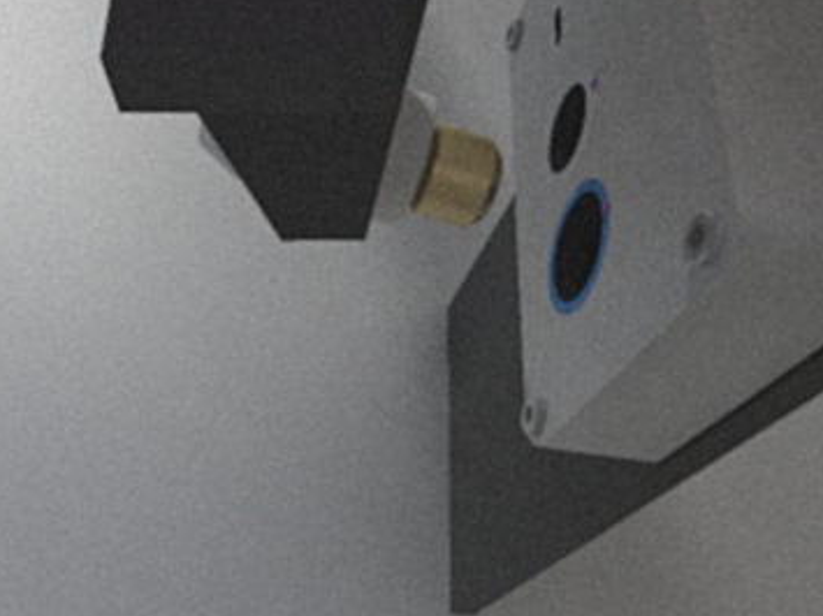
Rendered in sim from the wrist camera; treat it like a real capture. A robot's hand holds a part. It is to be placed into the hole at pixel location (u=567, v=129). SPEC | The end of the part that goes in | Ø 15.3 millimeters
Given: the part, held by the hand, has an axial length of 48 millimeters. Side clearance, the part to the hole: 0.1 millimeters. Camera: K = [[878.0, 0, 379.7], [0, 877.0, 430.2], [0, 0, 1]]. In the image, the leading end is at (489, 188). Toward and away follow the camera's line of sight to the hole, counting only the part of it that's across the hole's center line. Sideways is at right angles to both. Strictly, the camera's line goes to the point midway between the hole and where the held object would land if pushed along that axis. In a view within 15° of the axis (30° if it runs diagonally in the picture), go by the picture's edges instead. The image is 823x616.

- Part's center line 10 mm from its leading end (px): (434, 170)
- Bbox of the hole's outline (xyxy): [548, 83, 587, 174]
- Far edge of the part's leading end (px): (482, 185)
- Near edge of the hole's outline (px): (583, 130)
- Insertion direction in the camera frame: [0.97, 0.13, 0.21]
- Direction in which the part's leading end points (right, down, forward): [0.95, 0.24, 0.22]
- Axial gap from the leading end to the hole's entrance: 13.6 mm
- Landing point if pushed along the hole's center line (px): (564, 203)
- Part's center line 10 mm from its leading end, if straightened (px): (433, 177)

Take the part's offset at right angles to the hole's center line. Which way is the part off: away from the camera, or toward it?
toward

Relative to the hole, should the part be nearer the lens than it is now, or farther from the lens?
Farther

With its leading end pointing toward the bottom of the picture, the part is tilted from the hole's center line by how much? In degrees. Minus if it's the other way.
6
